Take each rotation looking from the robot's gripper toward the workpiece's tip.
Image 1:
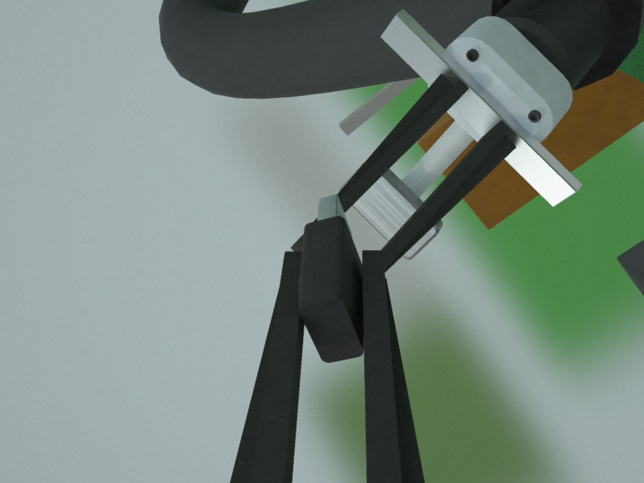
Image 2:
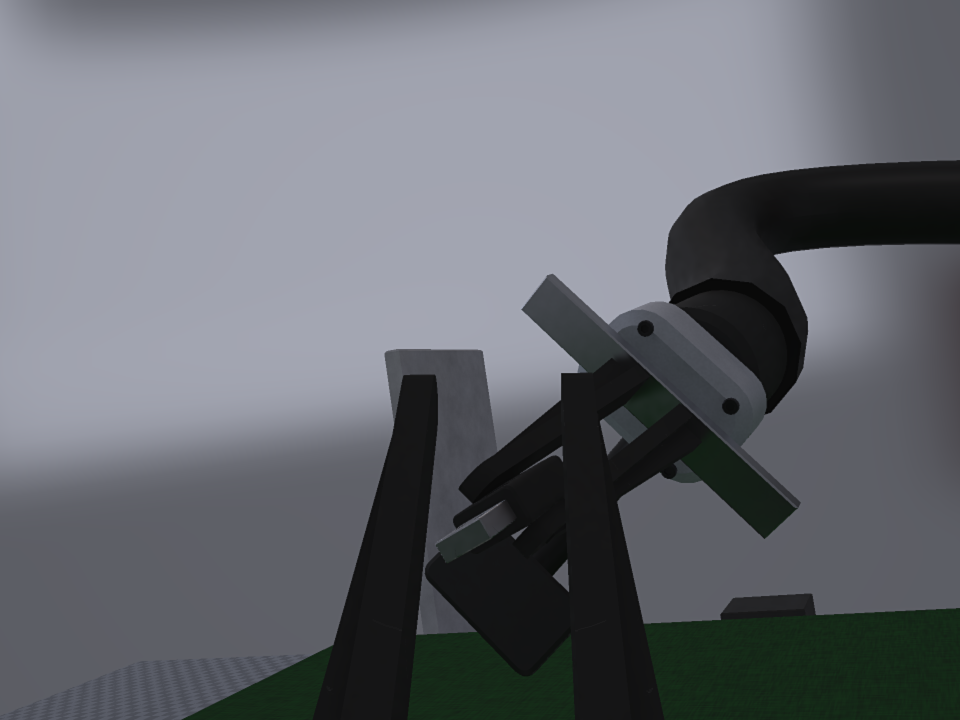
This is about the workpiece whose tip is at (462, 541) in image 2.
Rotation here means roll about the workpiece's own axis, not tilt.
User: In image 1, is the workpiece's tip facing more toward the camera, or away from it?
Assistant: Away
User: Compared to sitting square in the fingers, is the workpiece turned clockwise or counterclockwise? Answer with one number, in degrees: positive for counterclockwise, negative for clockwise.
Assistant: 16
